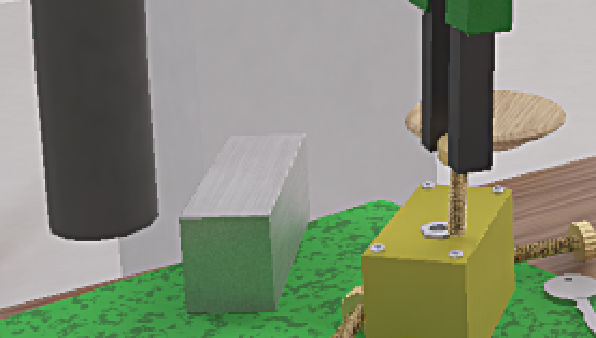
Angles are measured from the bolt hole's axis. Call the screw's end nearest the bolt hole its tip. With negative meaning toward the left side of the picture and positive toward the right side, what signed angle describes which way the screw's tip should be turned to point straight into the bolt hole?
+5°
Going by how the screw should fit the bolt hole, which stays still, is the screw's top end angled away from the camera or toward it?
The top end is angled 10 degrees toward the camera.
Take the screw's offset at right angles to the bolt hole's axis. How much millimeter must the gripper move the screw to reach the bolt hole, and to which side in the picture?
7.1 mm to the left
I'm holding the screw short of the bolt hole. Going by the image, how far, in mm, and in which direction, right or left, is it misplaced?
7.1 mm, right
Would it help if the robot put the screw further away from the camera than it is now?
Yes
